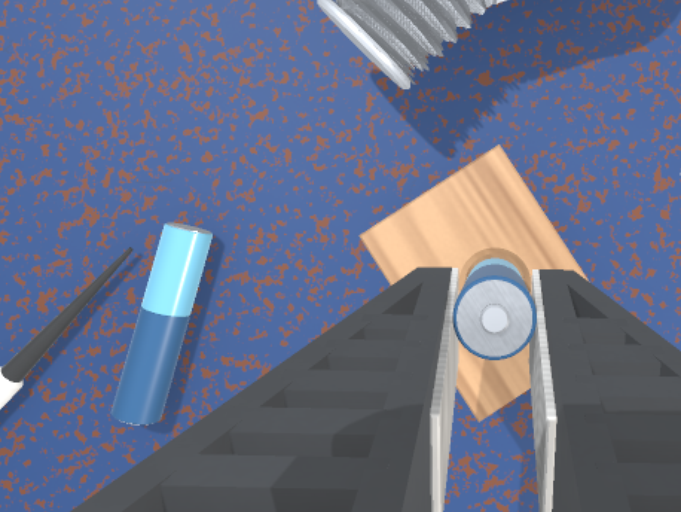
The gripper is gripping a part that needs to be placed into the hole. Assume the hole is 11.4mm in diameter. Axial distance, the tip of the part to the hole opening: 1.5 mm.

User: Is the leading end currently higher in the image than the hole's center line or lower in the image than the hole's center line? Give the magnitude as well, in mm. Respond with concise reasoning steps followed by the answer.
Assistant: Leading end at (494, 286), hole at (494, 284)
Gap along the axis ≈ 1.5 mm
Pushed straight in, it lands at (494, 285)
Its miss has a component of 1.5 px down in the image
Scale that way ≈ 5.37 px/mm
Offset = 1.5 / 5.37 = 0.3 mm
Final answer: 0.3 mm lower
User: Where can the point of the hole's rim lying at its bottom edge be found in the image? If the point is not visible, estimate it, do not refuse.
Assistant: (494, 314)
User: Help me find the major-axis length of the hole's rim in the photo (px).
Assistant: 61
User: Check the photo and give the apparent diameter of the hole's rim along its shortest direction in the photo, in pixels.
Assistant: 60
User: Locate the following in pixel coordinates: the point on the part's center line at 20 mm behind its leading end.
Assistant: (494, 297)
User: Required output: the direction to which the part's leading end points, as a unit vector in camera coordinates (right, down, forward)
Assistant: [0.00, 0.04, 1.00]
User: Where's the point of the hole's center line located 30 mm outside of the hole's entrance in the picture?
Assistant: (494, 301)
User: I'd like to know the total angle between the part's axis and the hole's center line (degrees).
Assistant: 0
